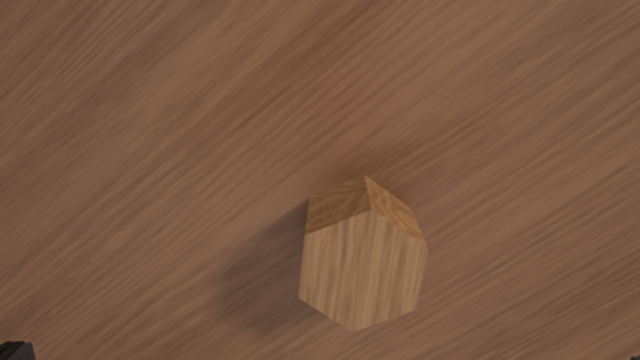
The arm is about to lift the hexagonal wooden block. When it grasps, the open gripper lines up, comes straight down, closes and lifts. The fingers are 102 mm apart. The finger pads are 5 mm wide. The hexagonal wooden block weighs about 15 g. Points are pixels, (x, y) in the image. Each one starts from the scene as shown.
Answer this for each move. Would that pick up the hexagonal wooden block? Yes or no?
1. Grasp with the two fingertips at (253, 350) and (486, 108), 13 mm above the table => Yes
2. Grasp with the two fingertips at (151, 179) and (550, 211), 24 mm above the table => No
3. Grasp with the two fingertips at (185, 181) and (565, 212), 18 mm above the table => No
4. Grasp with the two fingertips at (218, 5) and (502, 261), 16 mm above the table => No
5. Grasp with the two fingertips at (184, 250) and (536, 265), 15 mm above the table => Yes
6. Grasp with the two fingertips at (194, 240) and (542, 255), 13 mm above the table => Yes
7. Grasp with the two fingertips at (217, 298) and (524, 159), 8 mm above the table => Yes
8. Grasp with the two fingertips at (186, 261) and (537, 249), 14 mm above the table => Yes
